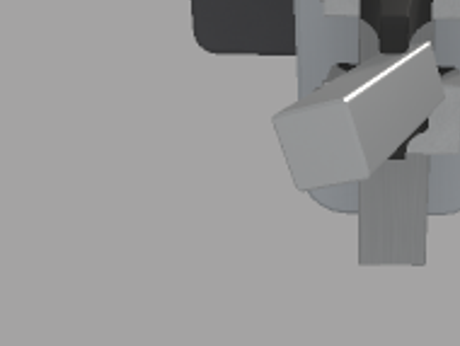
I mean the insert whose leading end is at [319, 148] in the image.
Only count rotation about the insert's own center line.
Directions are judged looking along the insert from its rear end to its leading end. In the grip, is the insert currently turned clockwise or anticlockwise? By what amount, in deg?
clockwise, 19°
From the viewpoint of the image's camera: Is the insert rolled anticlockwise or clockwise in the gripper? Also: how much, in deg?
anticlockwise, 19°
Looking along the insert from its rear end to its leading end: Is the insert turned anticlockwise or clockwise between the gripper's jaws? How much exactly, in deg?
clockwise, 19°
